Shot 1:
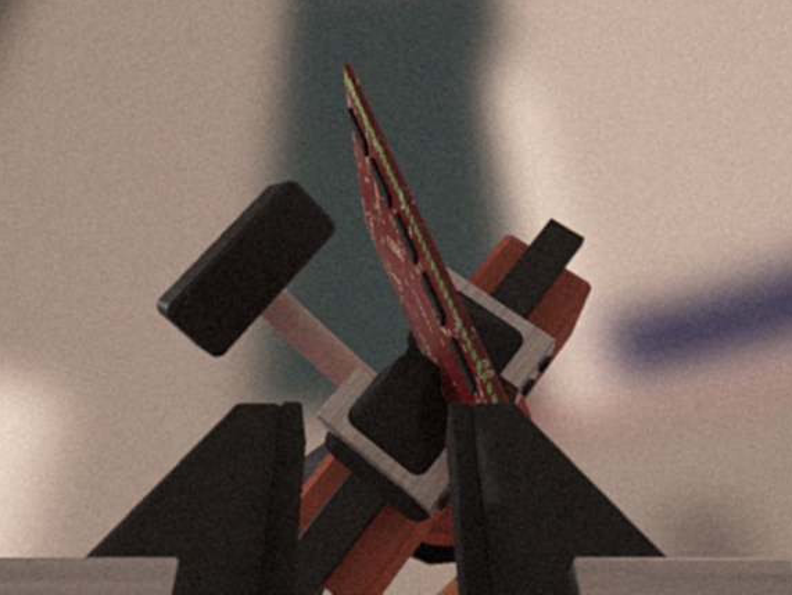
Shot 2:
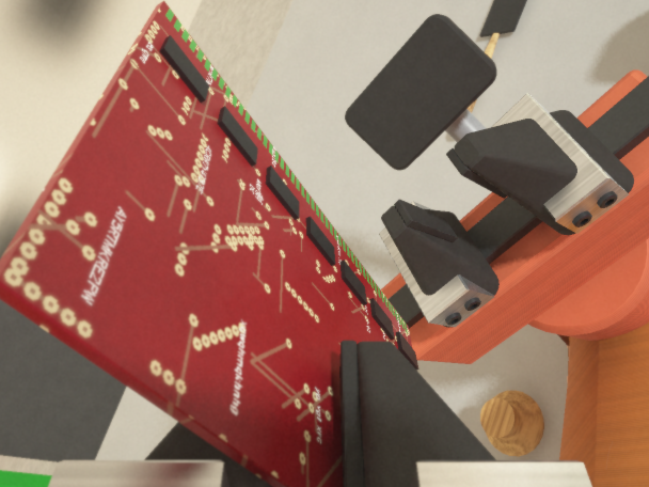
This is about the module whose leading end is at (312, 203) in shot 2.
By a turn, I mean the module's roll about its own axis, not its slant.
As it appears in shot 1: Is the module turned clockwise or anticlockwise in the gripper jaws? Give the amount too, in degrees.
30° clockwise
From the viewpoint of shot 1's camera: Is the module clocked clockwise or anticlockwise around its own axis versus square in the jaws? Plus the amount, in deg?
30° clockwise
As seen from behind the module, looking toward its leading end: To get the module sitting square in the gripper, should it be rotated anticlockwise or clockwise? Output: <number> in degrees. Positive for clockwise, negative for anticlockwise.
30
